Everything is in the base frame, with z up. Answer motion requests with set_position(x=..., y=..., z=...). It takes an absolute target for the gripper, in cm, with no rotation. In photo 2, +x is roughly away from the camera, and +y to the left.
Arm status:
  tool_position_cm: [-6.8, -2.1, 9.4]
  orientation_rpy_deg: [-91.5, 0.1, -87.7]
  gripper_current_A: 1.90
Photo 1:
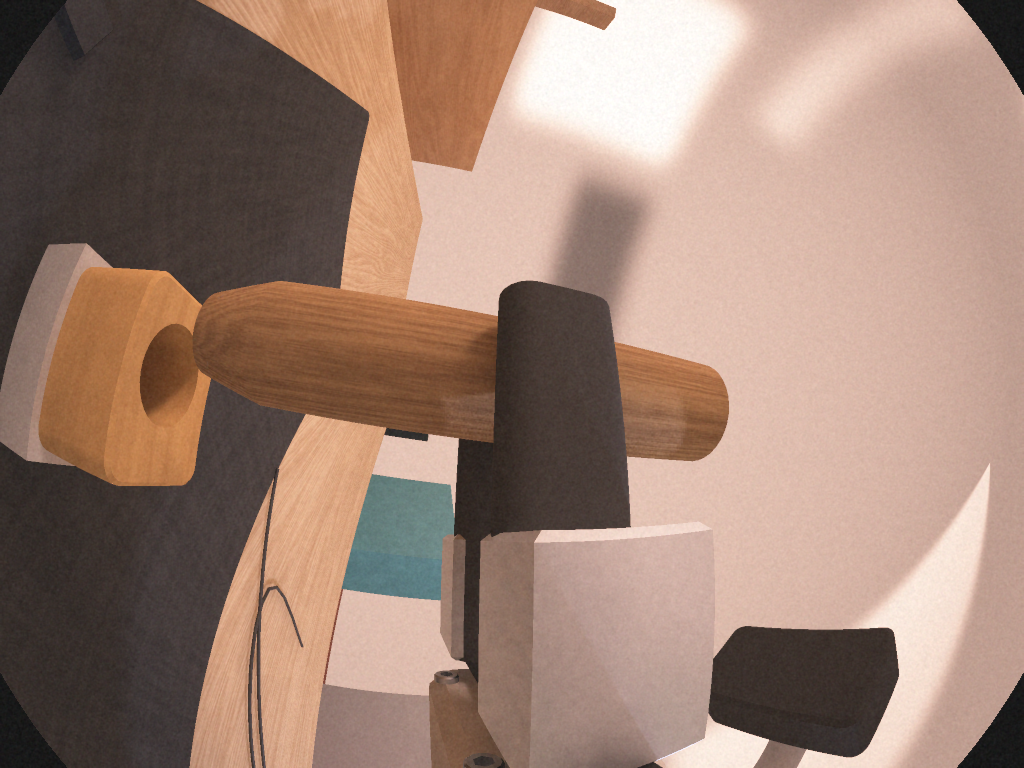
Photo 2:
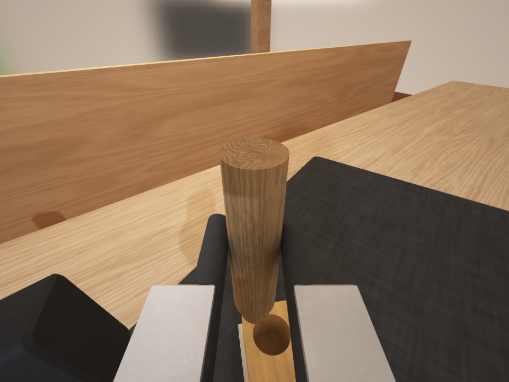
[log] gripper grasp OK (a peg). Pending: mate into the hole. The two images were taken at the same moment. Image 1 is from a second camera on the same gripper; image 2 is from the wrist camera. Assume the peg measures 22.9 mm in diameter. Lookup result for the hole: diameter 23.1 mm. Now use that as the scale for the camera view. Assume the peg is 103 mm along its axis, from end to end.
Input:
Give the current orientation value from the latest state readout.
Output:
[-91.5, 0.1, -87.7]

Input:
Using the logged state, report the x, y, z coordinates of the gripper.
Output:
[-6.8, -2.1, 9.4]

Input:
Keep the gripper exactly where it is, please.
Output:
set_position(x=-6.8, y=-2.1, z=9.4)

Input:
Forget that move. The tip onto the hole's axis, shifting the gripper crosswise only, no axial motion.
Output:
set_position(x=-7.4, y=-3.2, z=9.4)
